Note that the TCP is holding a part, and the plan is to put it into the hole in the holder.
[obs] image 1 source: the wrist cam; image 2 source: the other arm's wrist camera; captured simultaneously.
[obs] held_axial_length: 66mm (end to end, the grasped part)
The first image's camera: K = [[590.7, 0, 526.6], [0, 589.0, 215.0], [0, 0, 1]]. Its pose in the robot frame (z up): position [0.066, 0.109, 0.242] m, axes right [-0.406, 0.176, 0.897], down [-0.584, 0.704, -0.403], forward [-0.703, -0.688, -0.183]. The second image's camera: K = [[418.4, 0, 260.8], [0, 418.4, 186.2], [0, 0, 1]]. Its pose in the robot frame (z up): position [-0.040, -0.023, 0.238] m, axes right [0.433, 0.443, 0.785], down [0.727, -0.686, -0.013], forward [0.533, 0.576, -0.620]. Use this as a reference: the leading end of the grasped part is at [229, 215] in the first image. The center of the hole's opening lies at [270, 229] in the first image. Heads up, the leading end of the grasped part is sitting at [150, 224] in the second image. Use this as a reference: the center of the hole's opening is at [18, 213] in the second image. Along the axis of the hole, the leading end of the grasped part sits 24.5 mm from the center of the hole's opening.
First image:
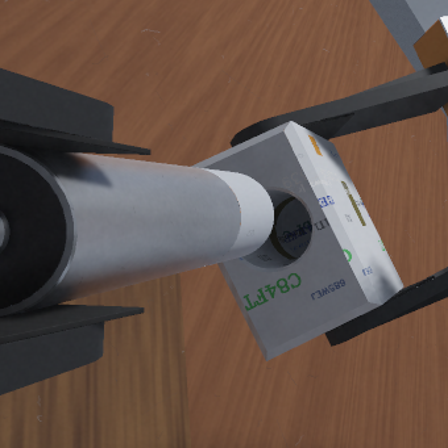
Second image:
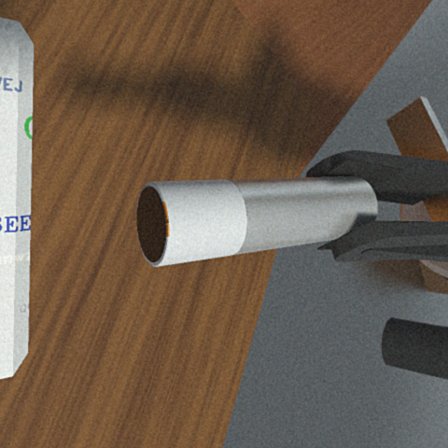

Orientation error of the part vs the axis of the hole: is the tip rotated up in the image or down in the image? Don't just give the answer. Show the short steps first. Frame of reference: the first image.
Tip at [229, 215]
50 mm back along its center line: [74, 225]
If it were straight, that would be at [60, 210]
The difference has a component of 14.9 px down in the image
At about 7.9 px/mm, that's 14.9 / 7.9 = 1.9 mm
Its back end leans asin(1.9 / 50) = 2° that way, so its tip points up in the image
=> Up
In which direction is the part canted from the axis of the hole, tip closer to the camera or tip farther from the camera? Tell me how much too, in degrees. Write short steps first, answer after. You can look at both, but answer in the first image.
If it were straight, the part would be seen about 22° from end-on
It's seen about 21° from end-on
Its back end leans 22 - 21 = 1° closer to the camera, so its tip points farther from the camera
=> 1° farther
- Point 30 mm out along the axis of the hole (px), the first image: [217, 230]
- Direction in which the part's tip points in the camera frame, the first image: [-0.11, -0.02, 0.99]
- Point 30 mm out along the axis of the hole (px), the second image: [170, 210]
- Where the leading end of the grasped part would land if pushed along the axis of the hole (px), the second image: [19, 229]
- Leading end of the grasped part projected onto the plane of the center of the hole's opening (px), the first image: [271, 216]
